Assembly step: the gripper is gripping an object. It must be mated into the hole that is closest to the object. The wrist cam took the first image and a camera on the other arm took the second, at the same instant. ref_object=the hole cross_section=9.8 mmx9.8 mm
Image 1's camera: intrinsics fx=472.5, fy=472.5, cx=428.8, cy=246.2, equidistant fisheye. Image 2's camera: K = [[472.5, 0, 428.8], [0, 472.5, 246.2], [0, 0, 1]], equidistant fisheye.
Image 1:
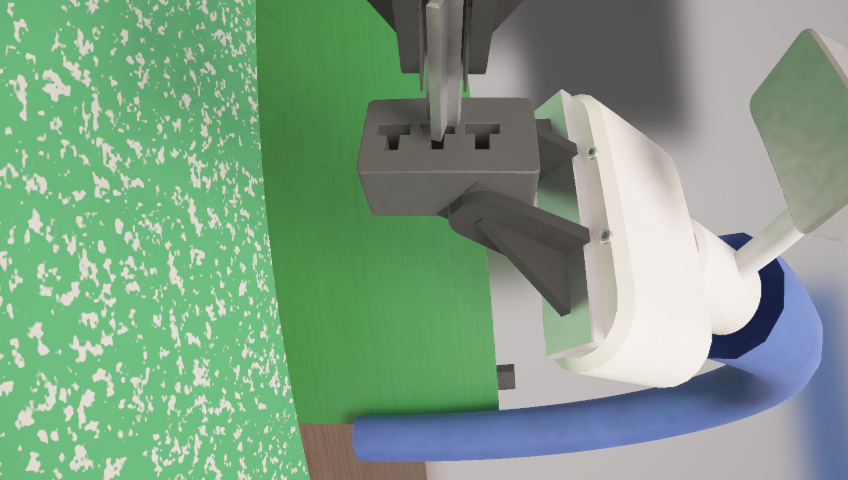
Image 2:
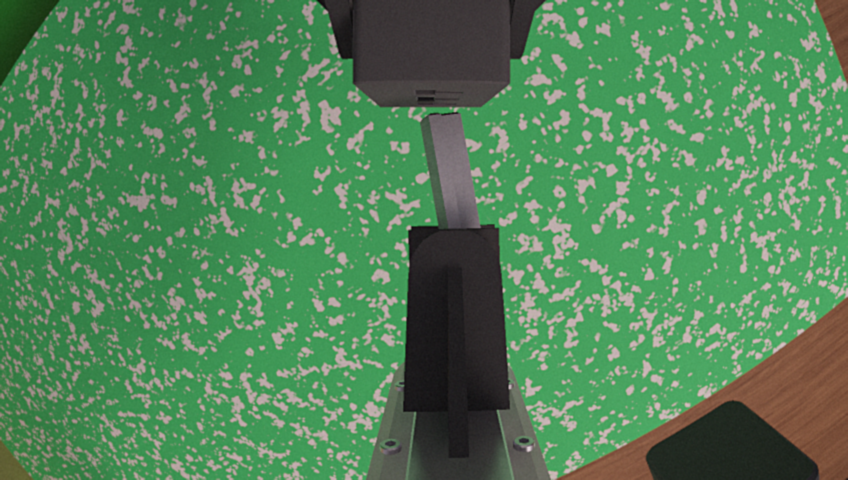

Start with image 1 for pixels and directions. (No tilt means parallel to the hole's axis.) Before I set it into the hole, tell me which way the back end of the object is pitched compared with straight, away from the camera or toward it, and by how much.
Toward the camera by 10°
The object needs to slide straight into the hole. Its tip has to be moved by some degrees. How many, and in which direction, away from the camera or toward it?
10 degrees, toward the camera.
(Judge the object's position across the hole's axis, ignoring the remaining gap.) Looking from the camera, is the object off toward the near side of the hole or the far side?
Near side
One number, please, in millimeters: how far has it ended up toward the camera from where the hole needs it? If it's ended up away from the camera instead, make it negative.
+1.0 mm
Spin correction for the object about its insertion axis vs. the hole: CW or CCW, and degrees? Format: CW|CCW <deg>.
CCW 15
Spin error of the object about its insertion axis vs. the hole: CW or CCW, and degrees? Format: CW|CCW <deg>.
CW 15
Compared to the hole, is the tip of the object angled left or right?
Left.
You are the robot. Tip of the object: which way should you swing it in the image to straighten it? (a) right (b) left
a
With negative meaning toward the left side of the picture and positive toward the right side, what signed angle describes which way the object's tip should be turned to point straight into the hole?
+3°
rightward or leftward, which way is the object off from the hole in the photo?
rightward
